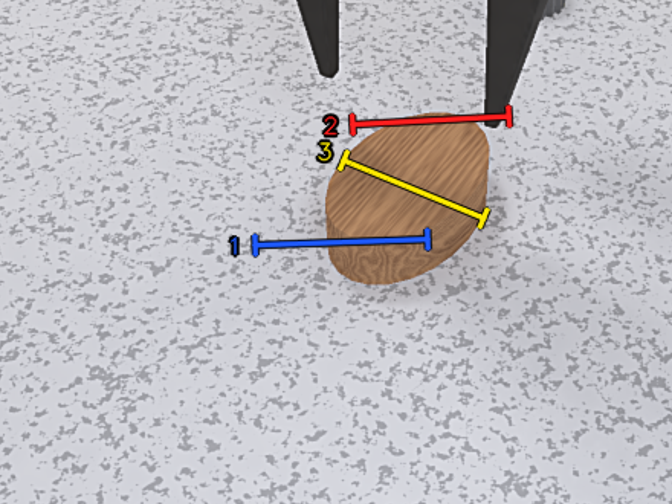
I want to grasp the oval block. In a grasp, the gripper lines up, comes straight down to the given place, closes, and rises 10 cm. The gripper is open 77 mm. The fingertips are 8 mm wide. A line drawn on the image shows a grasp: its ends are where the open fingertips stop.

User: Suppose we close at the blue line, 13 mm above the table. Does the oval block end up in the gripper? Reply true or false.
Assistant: false
